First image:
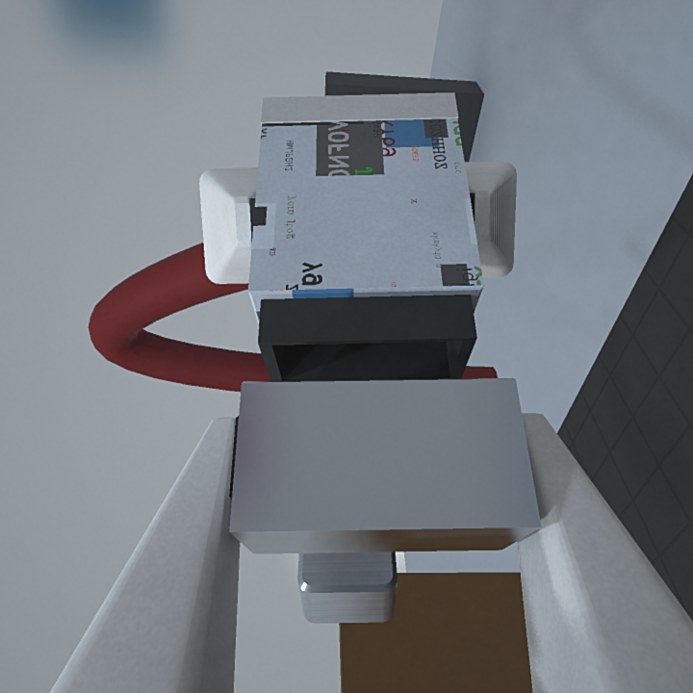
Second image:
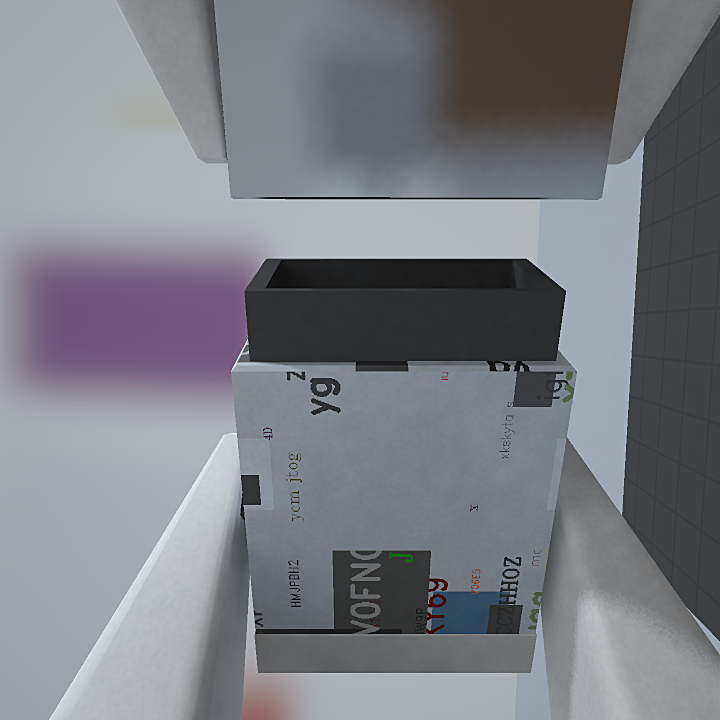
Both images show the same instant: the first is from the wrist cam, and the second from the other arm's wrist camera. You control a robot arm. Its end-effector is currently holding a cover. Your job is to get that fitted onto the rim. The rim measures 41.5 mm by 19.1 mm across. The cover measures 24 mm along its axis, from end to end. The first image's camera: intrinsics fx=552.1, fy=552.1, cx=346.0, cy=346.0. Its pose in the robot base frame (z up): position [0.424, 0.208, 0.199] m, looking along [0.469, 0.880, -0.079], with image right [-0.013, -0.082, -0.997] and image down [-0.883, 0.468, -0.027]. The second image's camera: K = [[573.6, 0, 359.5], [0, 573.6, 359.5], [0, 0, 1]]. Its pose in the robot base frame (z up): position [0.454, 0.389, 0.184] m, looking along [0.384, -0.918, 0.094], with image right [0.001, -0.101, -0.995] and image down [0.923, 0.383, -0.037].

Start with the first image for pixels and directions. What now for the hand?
Shift the cover 1 mm left and 4 mm away from the camera. Then push it straight on.
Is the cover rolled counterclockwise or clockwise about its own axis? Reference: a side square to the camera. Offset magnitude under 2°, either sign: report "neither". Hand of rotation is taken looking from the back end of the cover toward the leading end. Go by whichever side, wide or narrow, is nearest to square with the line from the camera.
clockwise
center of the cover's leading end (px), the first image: [375, 405]
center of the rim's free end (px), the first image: [366, 362]
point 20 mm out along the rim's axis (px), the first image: [370, 458]
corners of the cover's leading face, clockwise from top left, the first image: [241, 381], [515, 377], [484, 425], [261, 428]
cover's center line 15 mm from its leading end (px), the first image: [378, 485]
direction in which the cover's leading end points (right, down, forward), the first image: [-0.01, -0.88, 0.47]
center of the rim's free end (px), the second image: [400, 272]
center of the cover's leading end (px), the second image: [409, 189]
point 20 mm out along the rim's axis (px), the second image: [404, 122]
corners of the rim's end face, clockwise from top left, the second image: [266, 258], [526, 258], [566, 291], [244, 291]
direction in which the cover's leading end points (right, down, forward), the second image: [0.00, 0.92, 0.38]
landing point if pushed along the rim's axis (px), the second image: [406, 265]
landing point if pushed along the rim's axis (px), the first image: [373, 352]
